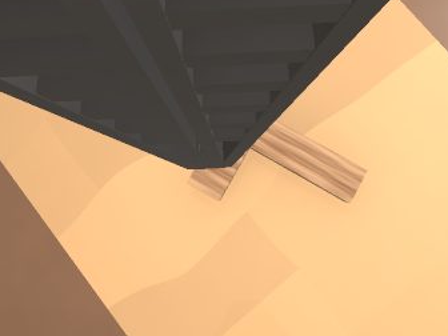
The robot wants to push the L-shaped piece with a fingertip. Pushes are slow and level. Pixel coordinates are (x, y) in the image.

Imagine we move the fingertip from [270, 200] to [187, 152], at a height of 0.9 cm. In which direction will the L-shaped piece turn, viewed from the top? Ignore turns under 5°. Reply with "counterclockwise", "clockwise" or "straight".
clockwise
